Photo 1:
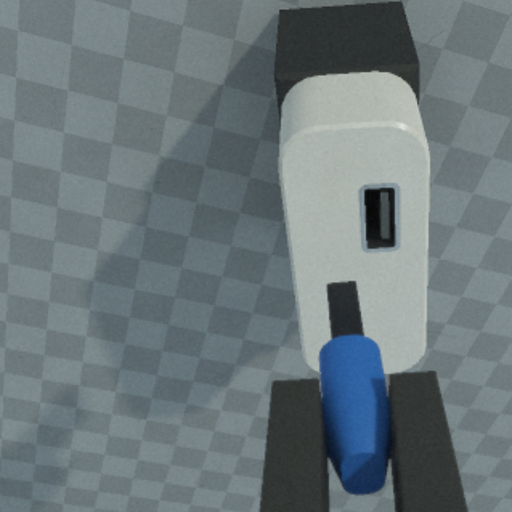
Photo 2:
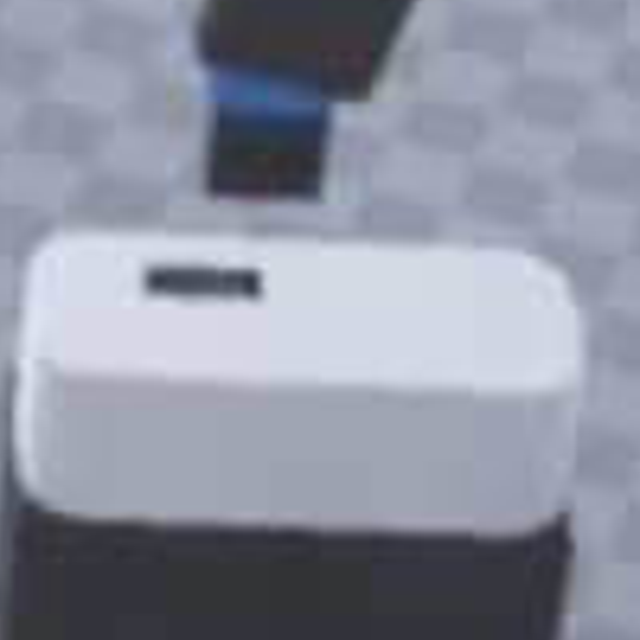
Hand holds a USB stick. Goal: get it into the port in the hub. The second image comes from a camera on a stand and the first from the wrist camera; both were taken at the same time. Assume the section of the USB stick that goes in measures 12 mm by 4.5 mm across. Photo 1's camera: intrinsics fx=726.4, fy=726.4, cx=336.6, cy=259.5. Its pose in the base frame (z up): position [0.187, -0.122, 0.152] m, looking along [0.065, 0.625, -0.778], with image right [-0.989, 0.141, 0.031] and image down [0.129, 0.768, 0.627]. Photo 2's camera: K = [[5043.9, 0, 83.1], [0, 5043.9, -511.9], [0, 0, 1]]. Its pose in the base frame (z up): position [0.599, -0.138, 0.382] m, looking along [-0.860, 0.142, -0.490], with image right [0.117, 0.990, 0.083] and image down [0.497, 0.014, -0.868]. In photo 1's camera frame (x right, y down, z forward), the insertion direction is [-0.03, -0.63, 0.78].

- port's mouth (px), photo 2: (202, 282)
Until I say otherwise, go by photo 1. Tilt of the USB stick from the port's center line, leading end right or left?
left
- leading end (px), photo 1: (343, 310)
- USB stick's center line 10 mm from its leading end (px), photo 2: (271, 107)
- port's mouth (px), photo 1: (380, 219)
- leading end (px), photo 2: (261, 189)
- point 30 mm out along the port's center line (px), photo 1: (397, 346)
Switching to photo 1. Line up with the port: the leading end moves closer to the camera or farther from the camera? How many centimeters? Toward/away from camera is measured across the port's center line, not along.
0.37 cm closer
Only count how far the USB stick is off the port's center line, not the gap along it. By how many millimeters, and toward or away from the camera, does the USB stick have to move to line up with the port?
3.7 mm toward the camera.
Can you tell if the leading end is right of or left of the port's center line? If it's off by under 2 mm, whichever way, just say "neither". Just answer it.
left
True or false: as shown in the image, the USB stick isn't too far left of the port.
False
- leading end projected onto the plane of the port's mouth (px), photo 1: (339, 240)
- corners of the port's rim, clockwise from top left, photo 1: (363, 189), (394, 186), (395, 247), (366, 249)
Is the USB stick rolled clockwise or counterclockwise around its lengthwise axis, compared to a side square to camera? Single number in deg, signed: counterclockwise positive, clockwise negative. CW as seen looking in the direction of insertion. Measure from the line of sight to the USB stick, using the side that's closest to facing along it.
-2
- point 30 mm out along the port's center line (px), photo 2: (230, 49)
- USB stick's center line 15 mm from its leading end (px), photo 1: (352, 383)
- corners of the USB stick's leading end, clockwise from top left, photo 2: (201, 174), (318, 179), (321, 205), (204, 199)
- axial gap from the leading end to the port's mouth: 1.79 cm
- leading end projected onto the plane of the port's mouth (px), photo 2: (244, 327)
